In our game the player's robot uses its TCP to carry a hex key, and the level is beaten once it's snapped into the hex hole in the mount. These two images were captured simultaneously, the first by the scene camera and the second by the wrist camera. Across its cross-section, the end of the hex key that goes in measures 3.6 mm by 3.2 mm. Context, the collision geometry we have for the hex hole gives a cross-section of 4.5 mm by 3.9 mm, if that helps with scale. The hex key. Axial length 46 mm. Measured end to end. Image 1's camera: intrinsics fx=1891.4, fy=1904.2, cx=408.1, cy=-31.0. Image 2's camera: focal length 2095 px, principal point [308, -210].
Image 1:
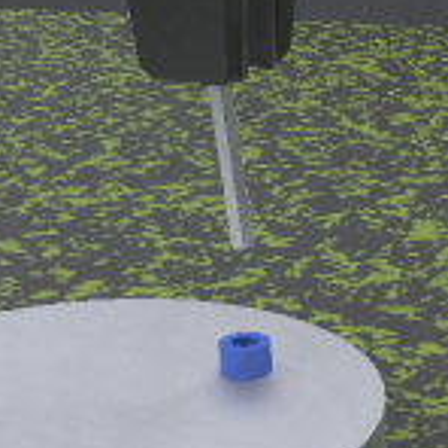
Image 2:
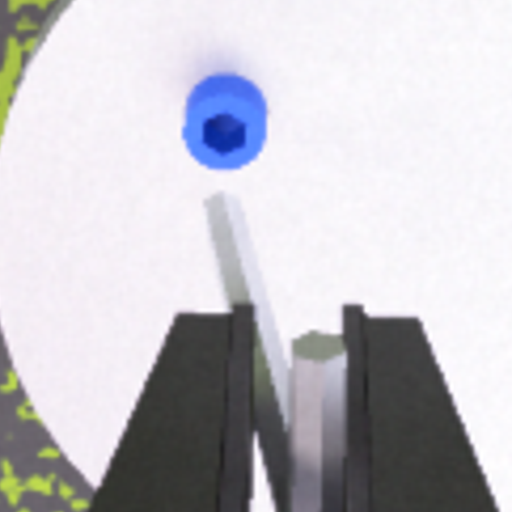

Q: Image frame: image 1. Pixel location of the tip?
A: [243, 244]
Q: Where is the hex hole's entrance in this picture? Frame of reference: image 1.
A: [244, 341]
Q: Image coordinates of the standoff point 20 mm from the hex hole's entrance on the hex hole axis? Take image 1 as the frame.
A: [239, 206]
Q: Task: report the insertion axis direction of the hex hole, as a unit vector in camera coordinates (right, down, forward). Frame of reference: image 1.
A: [0.02, 0.98, 0.18]
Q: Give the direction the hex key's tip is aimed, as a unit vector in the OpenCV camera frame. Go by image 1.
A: [0.11, 0.94, 0.32]
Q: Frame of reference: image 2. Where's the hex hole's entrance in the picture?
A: [224, 133]
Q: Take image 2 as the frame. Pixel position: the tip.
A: [221, 207]
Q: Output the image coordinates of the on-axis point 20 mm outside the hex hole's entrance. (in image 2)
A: [214, 247]
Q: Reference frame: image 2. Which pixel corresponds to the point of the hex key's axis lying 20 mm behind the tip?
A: [256, 342]
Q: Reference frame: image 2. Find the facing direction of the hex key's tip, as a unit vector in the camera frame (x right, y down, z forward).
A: [-0.17, -0.31, 0.93]
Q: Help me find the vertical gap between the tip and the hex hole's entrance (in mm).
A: 14.7
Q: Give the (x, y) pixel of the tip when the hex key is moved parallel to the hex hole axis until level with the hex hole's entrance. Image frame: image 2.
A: [228, 127]
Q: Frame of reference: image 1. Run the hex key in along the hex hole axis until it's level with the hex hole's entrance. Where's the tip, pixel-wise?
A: [247, 342]
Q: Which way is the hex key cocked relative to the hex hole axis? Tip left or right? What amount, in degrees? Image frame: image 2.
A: 10.1° left
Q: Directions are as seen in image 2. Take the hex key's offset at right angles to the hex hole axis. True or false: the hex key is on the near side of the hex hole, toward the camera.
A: True
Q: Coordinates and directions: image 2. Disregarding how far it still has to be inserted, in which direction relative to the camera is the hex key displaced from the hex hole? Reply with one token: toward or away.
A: toward
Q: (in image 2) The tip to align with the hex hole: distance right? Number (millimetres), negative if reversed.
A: -0.3
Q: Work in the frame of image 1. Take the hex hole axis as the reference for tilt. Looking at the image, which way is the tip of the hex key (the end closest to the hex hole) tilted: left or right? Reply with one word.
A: right
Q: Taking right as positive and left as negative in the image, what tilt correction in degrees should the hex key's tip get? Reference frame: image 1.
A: -5.9°
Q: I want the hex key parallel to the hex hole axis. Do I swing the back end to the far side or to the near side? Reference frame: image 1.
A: far side
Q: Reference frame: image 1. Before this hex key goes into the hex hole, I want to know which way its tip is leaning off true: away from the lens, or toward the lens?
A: Away from the lens
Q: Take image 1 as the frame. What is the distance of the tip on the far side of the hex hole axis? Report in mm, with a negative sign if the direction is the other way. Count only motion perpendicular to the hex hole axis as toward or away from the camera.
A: -0.6
